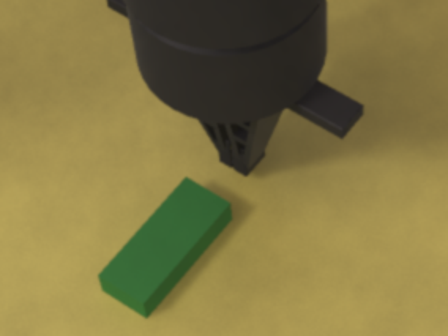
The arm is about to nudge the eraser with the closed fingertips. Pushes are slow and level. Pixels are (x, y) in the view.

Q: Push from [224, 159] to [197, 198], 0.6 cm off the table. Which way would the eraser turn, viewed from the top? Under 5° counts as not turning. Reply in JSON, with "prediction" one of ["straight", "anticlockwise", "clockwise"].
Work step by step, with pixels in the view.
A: In the view, it goes mostly down.
The center of mass is at [166, 246].
The push's line passes through the center of mass.
Pushing down, through the center of mass, slides it with almost no turn.
Answer: {"prediction": "straight"}
